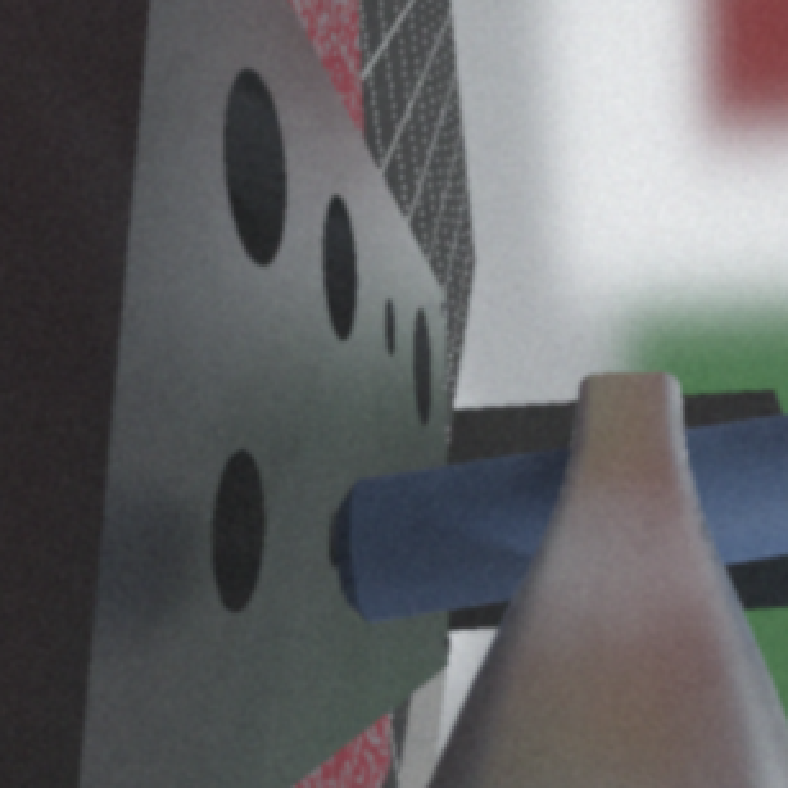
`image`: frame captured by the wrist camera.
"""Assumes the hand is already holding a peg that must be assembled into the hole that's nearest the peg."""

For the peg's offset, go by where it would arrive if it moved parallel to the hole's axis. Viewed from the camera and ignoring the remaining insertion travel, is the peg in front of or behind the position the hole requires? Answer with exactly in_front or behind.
behind
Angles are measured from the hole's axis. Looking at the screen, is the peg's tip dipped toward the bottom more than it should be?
Yes
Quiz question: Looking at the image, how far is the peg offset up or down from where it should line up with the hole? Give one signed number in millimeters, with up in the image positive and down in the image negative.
-3.2 mm
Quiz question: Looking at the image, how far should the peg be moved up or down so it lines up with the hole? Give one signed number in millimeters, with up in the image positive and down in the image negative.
+3.2 mm
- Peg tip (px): (348, 552)
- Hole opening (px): (240, 529)
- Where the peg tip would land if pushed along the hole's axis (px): (261, 558)
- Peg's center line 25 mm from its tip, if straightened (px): (565, 537)
